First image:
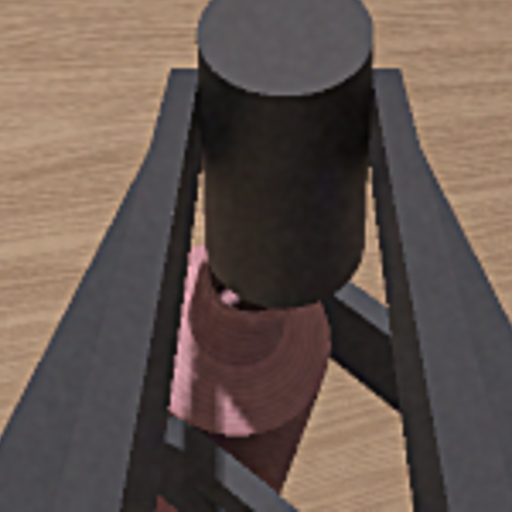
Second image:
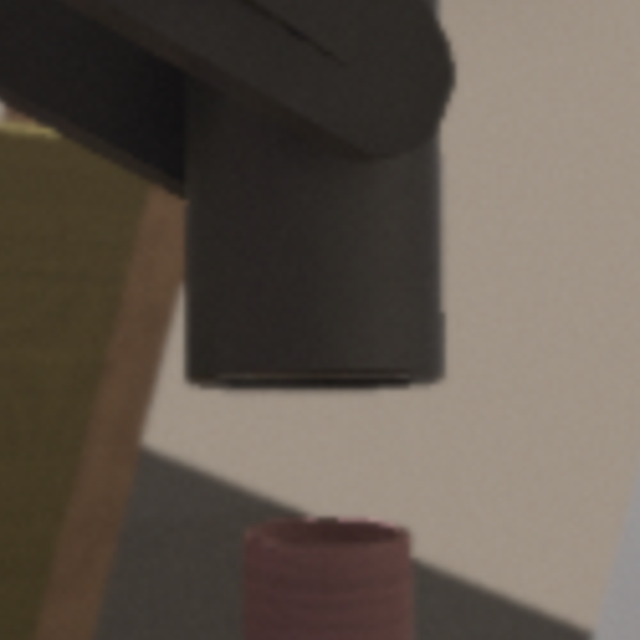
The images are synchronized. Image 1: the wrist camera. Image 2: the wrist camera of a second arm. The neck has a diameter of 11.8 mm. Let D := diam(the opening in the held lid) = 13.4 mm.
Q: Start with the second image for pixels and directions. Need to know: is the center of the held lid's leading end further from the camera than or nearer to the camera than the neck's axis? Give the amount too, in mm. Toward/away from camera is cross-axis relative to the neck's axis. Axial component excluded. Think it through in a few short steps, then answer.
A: The second image: leading end at [315, 383], neck at [329, 531]
The first image: leading end at [285, 240], neck at [249, 272]
Let g be the gap along the axis, d the offset away from the second image's camera, and s the offset to the right in the second image
s ≈ -1.1 mm
In the second image it looks 10.0 mm out along the axis: 0.98 g + 0.2 d = 10.0
In the first image it looks 2.7 mm across the axis (right is positive): -0.95 d + 0.31 s = 2.7
Solving: g = 10.9 mm, d = -3.2 mm
=> nearer, 3.2 mm

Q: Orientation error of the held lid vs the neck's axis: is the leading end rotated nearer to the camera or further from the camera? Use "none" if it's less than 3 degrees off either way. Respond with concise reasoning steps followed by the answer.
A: If it were straight, the held lid would be seen about 83° from end-on
It's seen about 94° from end-on
Its back end leans 94 - 83 = 11° further from the camera, so its leading end points nearer to the camera
=> nearer

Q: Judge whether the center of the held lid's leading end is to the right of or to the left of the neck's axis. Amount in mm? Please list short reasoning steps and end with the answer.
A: Leading end at [315, 383], neck at [329, 531]
Gap along the axis ≈ 10.8 mm
Pushed straight on, it lands at [312, 541]
Its miss has a component of 16.5 px to the left
Scale that way ≈ 14.48 px/mm
Offset = 16.5 / 14.48 = 1.1 mm
=> left, 1.1 mm

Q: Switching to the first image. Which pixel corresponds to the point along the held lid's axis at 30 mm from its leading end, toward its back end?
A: [285, 36]

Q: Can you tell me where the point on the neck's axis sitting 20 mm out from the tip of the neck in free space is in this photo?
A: [281, 166]

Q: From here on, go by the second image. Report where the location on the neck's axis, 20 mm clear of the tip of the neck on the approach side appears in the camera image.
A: [334, 246]

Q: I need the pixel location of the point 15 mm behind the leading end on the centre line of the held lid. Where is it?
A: [314, 167]

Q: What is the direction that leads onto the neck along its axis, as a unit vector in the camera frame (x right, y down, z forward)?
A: [-0.02, 1.00, 0.02]

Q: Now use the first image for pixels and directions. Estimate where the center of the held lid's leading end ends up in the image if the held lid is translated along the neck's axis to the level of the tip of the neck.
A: [267, 295]

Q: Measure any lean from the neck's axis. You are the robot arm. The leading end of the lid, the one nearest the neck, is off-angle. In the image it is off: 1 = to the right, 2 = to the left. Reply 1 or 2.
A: 1
